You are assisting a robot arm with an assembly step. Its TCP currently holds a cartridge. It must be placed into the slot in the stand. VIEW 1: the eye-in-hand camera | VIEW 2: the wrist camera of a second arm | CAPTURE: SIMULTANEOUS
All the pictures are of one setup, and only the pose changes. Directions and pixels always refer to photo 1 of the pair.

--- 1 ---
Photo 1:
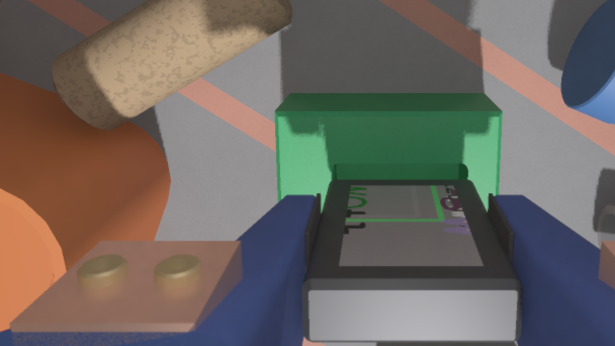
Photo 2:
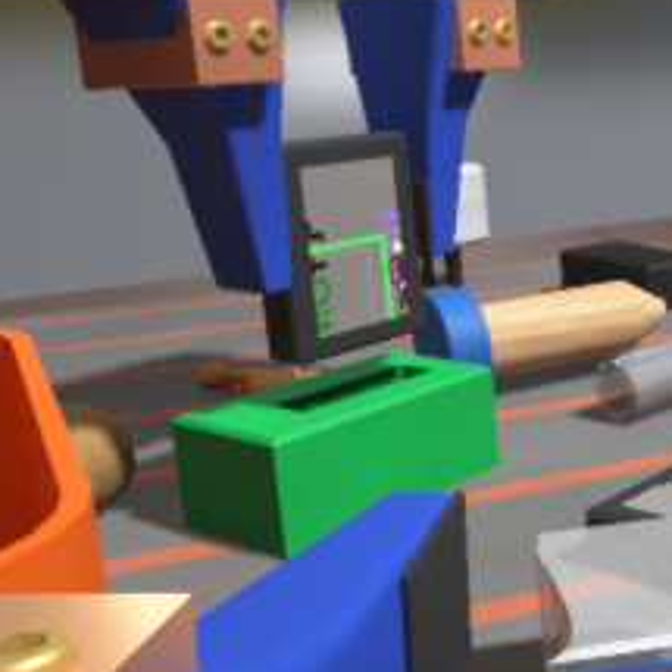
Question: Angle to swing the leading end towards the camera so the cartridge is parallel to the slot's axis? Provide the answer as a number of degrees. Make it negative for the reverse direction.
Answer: 0
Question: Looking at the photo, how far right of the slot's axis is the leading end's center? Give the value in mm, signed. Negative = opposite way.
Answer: 0.0
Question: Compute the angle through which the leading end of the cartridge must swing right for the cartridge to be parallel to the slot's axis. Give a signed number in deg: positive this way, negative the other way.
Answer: 0
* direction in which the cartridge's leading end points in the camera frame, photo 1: [0.00, -0.18, 0.98]

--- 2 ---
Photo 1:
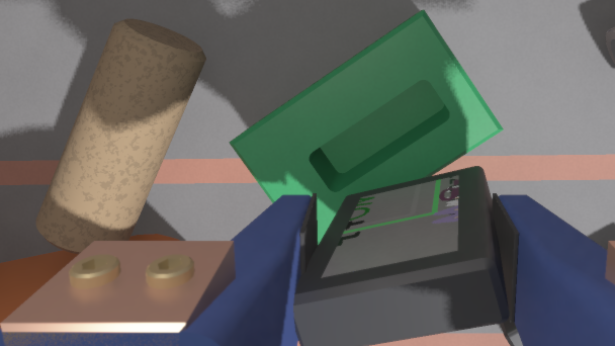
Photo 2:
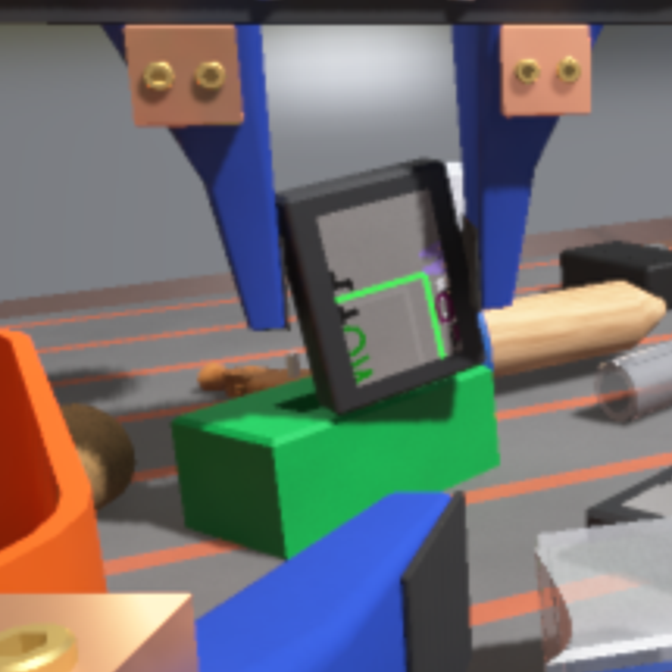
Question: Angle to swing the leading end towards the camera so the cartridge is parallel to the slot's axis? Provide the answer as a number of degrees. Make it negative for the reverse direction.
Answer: -3
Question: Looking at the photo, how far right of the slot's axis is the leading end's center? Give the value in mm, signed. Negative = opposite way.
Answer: 9.3
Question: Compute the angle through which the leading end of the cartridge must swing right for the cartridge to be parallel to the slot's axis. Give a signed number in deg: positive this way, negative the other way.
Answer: -7
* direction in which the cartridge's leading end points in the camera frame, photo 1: [0.15, -0.17, 0.97]

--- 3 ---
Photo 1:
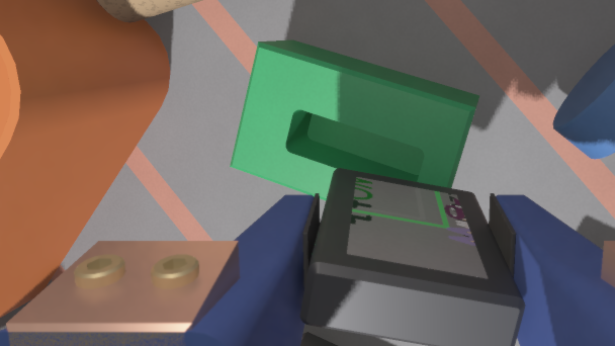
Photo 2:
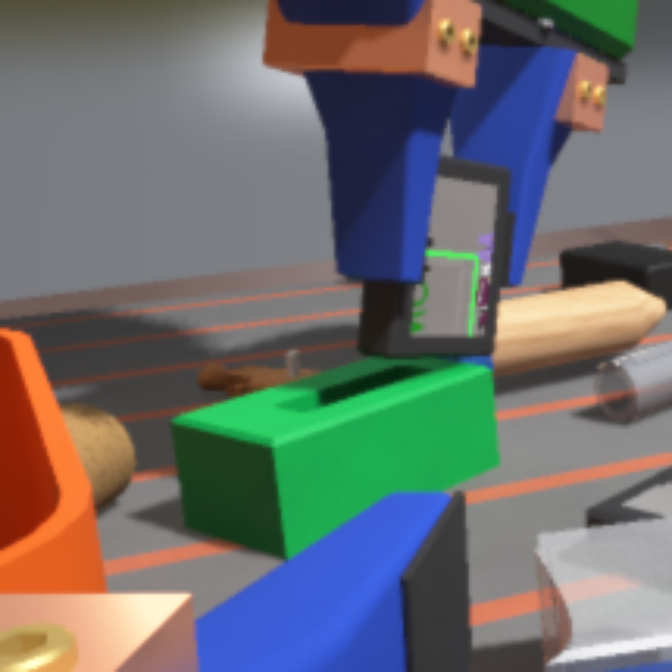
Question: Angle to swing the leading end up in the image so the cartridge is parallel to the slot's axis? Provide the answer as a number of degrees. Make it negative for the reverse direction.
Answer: -4
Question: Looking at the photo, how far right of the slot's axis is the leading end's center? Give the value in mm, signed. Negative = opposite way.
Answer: 13.0
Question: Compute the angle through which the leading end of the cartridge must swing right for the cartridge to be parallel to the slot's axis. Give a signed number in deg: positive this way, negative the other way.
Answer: 13
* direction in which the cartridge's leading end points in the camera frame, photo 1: [0.00, -0.18, 0.98]

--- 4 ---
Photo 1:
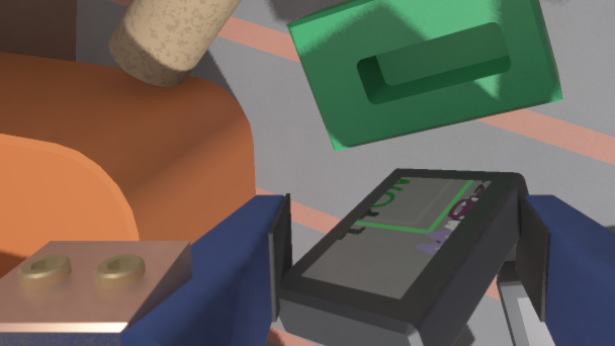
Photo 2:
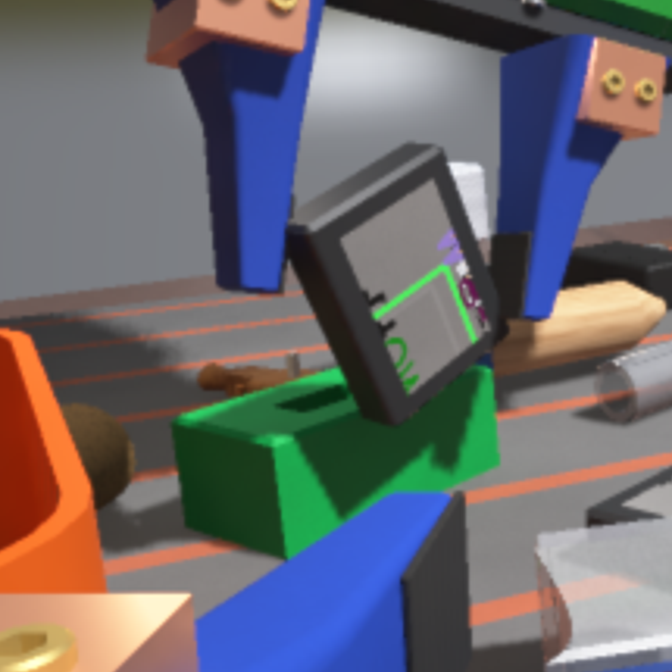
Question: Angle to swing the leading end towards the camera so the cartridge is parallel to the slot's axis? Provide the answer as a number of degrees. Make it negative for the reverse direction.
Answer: -15
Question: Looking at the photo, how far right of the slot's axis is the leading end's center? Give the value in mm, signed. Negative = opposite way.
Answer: 17.0
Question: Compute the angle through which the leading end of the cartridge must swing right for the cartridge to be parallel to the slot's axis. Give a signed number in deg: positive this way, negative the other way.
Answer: -15
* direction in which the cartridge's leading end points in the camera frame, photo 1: [0.56, -0.40, 0.72]

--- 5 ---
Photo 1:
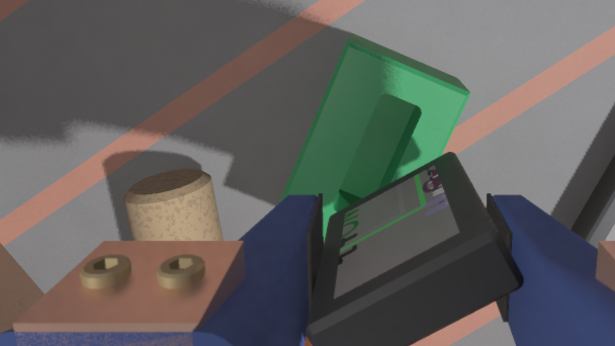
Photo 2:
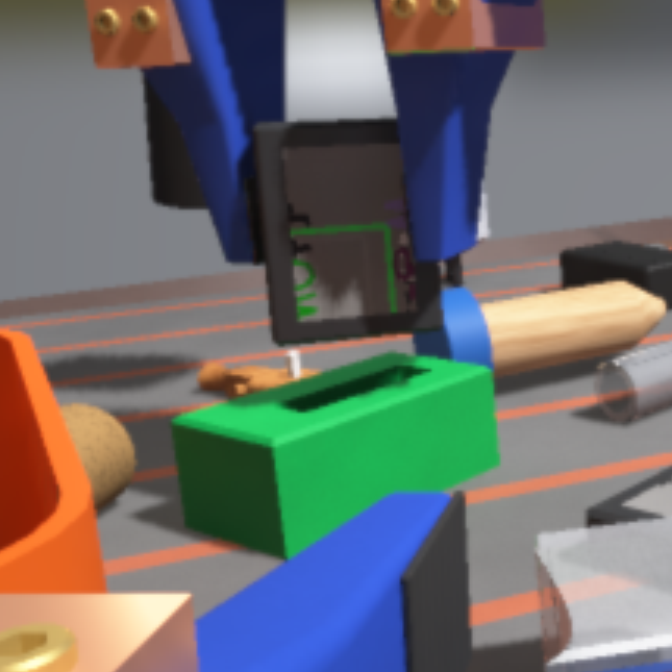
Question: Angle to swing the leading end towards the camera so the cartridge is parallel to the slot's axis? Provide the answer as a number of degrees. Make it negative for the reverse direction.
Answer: 1
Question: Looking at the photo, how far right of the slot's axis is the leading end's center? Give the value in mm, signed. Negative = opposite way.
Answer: 5.4
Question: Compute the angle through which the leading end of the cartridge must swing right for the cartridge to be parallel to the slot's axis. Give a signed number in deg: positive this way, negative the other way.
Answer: 1
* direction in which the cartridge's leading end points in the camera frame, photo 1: [-0.01, -0.16, 0.99]

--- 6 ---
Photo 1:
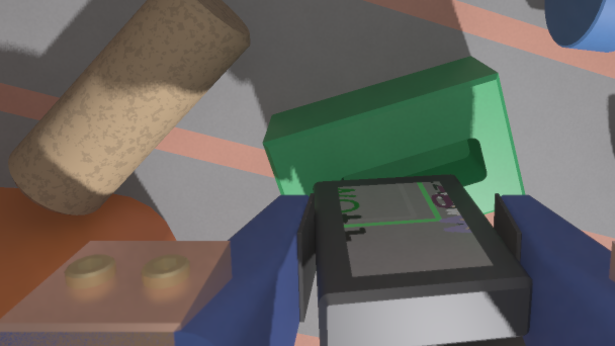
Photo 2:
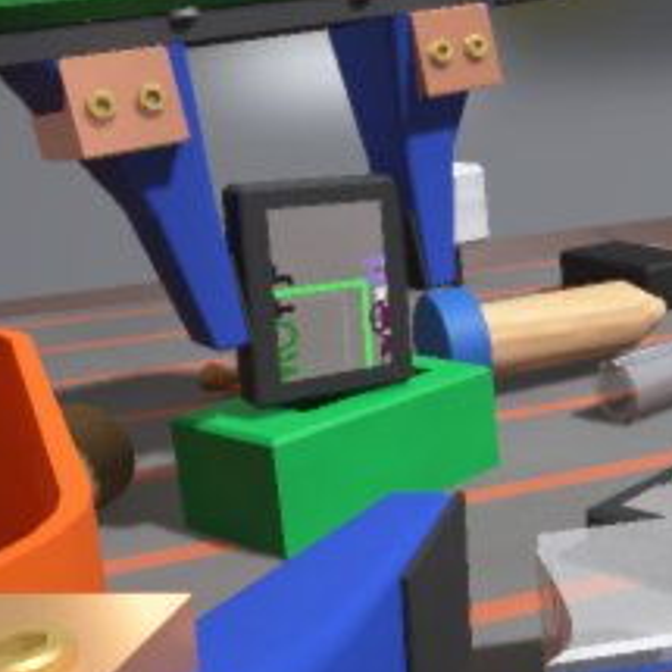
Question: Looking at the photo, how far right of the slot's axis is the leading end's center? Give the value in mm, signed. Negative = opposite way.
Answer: -8.0
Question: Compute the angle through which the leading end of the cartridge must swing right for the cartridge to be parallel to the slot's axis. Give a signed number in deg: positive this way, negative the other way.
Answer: 2
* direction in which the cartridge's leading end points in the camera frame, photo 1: [-0.14, -0.22, 0.97]
